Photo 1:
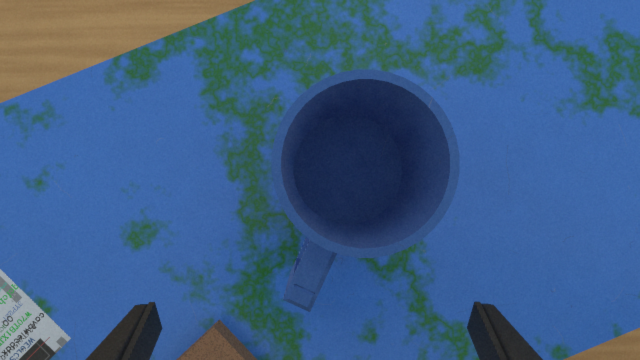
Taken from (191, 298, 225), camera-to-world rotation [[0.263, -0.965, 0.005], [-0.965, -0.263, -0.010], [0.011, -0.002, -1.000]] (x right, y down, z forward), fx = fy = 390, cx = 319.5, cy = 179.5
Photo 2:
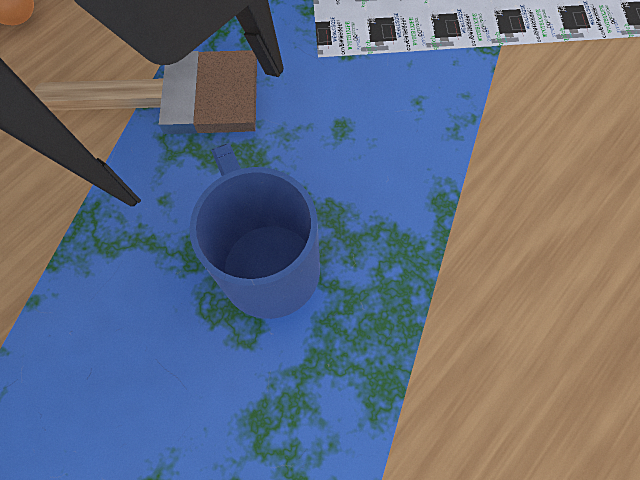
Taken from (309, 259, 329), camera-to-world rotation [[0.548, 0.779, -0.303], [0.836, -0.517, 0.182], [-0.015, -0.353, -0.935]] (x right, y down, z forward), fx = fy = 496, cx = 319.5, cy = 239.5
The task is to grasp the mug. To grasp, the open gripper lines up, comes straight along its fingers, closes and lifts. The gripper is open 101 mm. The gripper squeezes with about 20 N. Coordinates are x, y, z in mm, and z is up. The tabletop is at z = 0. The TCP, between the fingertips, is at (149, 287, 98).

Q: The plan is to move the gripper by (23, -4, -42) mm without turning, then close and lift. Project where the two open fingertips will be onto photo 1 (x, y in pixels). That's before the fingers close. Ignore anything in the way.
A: (222, 231) and (454, 232)

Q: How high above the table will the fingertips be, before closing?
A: 56 mm

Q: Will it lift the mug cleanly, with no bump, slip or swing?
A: Yes.

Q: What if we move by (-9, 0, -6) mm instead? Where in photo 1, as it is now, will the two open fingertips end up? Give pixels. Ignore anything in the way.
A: (159, 334) and (455, 334)

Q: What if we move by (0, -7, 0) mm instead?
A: (179, 320) and (489, 319)

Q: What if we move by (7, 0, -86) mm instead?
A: (226, 247) and (411, 247)

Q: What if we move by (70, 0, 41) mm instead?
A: (168, 72) and (624, 75)

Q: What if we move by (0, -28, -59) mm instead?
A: (265, 287) and (477, 287)

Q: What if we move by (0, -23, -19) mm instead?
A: (240, 313) and (509, 313)
